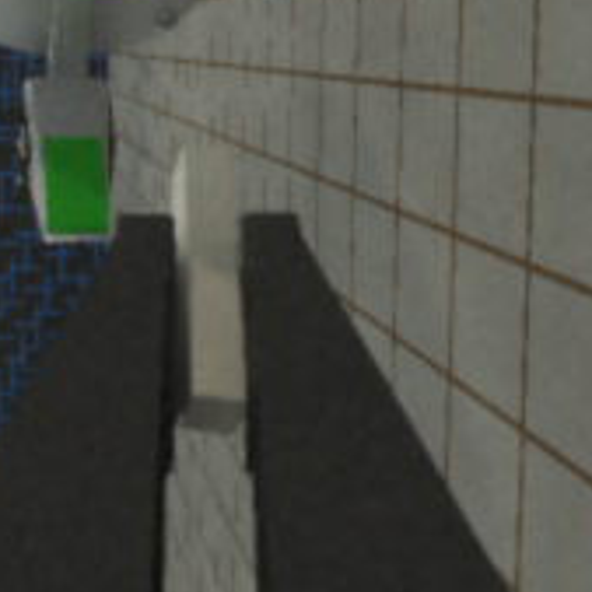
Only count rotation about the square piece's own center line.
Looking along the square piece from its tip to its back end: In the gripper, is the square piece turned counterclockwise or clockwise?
Counterclockwise
